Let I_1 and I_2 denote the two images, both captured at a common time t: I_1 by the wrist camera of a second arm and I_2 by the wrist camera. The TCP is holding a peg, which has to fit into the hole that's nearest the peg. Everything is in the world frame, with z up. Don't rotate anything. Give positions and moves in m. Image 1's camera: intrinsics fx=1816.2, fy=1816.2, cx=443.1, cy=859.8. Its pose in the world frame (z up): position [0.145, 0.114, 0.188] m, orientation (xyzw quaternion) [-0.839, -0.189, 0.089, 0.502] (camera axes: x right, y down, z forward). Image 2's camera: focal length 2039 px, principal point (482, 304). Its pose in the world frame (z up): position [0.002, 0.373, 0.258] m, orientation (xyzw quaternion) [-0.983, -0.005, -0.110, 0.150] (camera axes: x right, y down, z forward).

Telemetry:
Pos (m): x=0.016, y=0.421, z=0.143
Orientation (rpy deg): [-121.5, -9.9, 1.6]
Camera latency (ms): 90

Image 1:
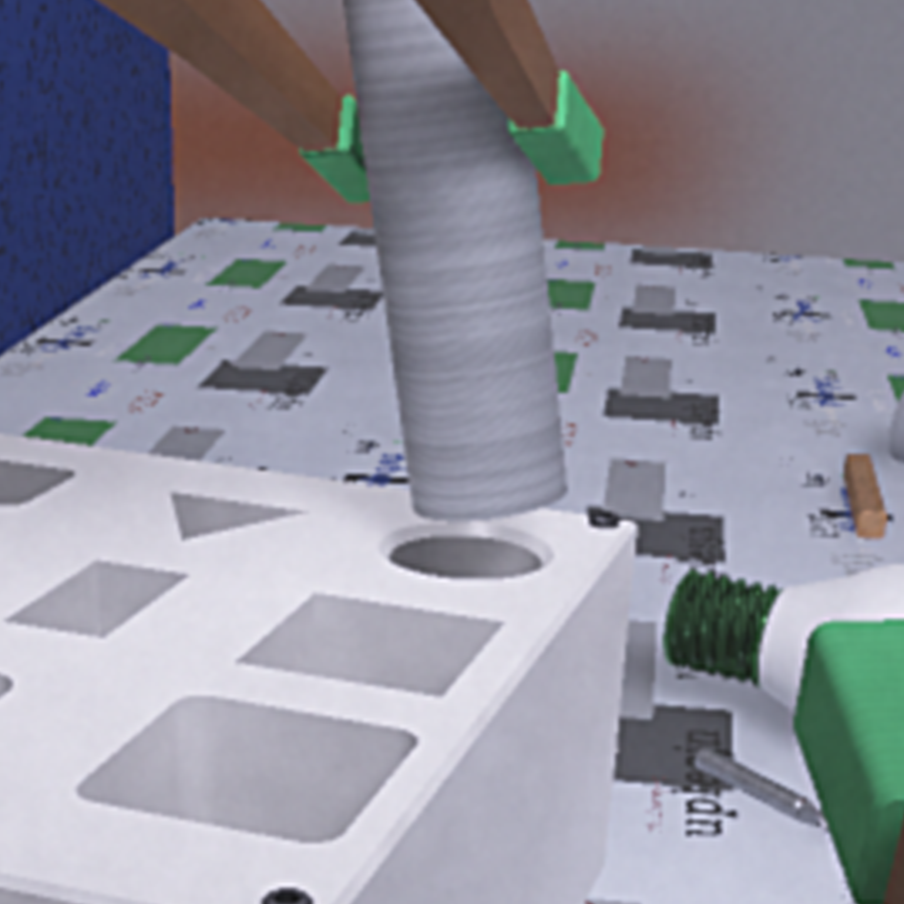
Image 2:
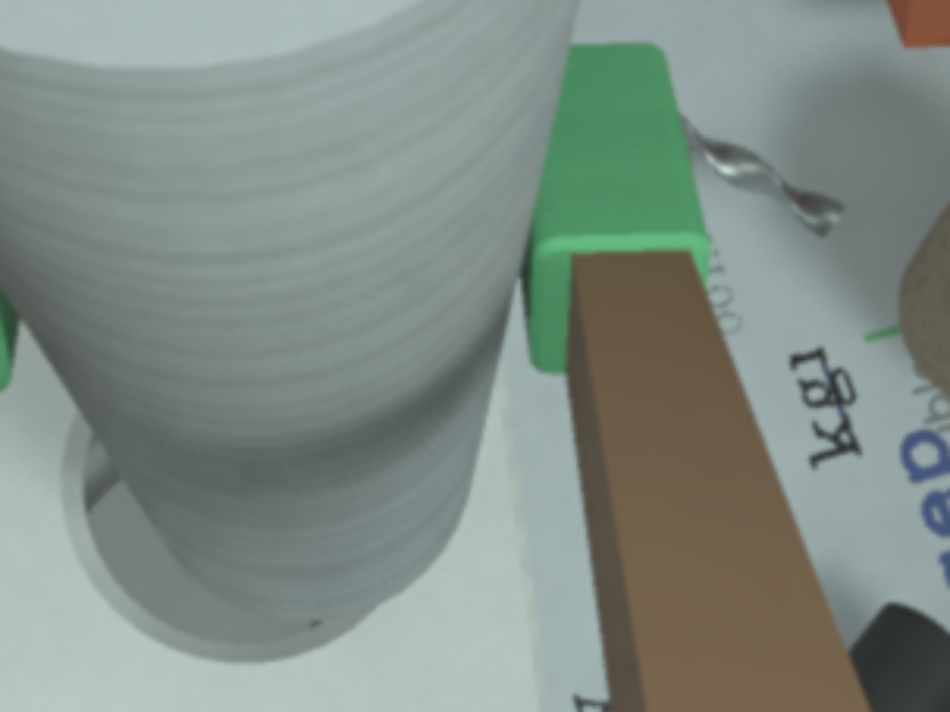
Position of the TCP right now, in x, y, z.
x=0.016, y=0.421, z=0.143
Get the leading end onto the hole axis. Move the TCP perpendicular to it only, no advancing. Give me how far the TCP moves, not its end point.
x=-0.004, y=0.000, z=0.000
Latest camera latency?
90 ms
